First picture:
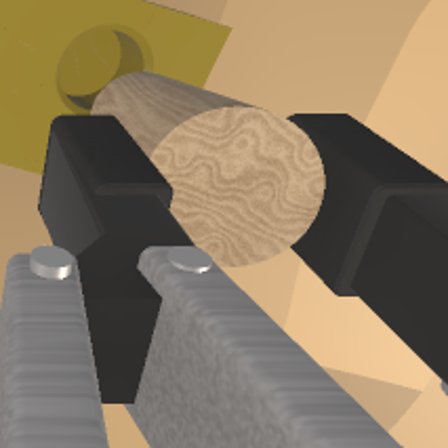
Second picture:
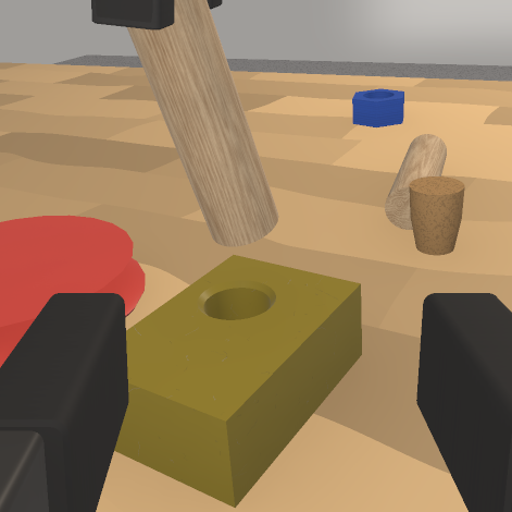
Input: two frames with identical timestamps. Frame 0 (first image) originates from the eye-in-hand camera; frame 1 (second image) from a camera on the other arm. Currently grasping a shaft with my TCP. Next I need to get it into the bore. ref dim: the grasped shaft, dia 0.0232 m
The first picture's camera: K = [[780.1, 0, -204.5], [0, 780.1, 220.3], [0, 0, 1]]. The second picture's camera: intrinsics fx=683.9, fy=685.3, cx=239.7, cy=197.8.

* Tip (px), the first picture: (138, 118)
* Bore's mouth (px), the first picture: (104, 72)
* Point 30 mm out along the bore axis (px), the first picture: (145, 98)
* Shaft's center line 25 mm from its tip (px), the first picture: (153, 129)
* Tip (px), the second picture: (244, 224)
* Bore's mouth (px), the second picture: (236, 299)
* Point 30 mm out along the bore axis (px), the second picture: (229, 219)
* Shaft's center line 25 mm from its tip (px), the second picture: (221, 160)
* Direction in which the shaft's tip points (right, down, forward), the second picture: [0.30, 0.81, 0.51]
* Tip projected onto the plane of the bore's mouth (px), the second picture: (251, 301)
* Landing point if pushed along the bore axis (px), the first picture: (100, 91)
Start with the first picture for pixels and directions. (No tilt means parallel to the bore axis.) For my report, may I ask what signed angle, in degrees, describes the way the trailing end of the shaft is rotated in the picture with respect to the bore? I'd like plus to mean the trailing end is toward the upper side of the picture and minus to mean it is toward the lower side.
+9°
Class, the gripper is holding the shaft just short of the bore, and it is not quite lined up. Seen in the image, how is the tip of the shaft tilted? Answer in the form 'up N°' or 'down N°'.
down 9°
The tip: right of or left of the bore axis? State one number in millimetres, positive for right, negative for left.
0
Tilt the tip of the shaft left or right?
Left
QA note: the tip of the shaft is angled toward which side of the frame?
Right
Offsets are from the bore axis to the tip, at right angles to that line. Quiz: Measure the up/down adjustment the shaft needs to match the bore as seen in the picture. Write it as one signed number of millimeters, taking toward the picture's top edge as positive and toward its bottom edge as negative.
+5 mm
